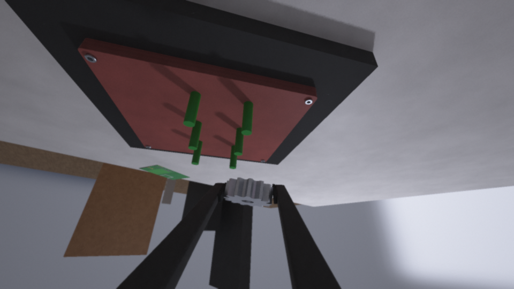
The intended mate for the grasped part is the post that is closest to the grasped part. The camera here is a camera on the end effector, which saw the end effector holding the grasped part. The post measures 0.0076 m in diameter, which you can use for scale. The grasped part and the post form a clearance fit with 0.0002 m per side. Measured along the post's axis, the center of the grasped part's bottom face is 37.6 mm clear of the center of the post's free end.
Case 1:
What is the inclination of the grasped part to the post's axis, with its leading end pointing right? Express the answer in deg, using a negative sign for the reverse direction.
6.0
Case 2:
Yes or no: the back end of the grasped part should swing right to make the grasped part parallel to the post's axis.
Yes
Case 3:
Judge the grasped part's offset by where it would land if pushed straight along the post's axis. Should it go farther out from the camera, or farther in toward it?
Farther in toward the camera, 2 mm.
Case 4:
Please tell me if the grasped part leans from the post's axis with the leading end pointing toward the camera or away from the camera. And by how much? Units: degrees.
0.5° away
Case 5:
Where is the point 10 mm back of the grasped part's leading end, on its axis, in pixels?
(247,200)
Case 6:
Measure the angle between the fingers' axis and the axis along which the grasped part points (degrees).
53.9
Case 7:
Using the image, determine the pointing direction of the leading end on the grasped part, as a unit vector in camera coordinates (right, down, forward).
[0.13, -0.88, 0.46]
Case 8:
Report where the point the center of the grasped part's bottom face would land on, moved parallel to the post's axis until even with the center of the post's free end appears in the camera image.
(252,134)
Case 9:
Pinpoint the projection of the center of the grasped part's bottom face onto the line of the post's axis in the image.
(243,183)
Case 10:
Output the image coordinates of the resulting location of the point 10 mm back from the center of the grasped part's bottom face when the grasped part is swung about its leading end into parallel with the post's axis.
(249,200)
